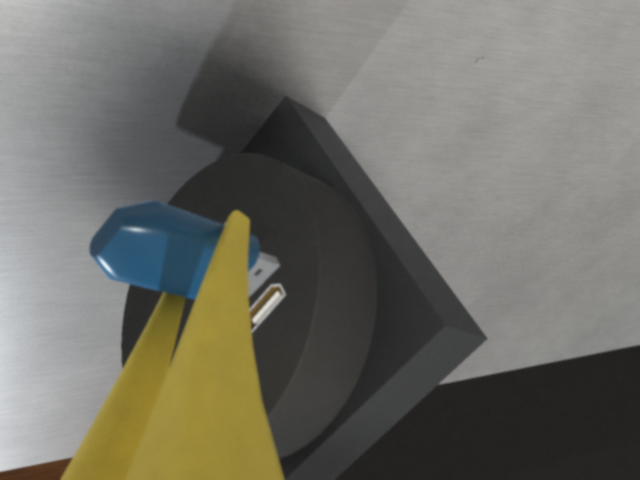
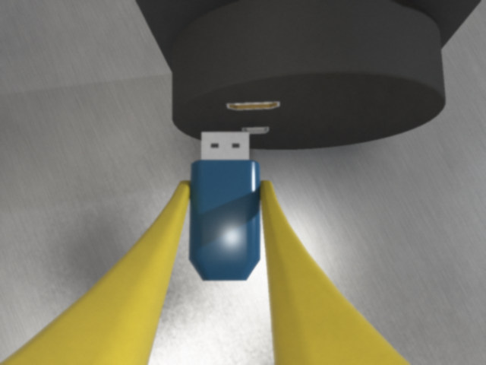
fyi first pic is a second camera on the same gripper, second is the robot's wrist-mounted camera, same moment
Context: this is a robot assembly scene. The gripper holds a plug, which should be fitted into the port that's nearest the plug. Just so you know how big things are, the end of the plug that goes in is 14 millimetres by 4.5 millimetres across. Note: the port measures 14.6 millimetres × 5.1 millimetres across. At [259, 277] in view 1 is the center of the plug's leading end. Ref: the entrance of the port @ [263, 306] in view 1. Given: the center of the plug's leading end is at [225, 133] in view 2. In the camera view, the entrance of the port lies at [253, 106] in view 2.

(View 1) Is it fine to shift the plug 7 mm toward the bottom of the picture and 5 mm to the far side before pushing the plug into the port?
No. Swing the plug's back end 3° to the far side, pivoting on its tip. Twist it 3° counterclockwise, as seen from its back end. Then make that move, and guide it straight in.
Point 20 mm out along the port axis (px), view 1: [202, 290]
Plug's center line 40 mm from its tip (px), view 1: [120, 236]
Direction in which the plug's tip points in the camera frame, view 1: [0.64, 0.25, 0.72]
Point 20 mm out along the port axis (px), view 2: [255, 171]
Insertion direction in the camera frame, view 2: [-0.03, -0.99, 0.16]
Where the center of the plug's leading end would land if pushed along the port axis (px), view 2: [225, 107]
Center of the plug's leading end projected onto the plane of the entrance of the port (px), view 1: [283, 284]

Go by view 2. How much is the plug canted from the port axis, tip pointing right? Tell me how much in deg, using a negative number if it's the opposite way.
1

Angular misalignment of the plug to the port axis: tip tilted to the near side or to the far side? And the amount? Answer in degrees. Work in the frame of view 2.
Far side, 2°

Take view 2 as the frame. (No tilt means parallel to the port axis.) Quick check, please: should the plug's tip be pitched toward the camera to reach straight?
Yes
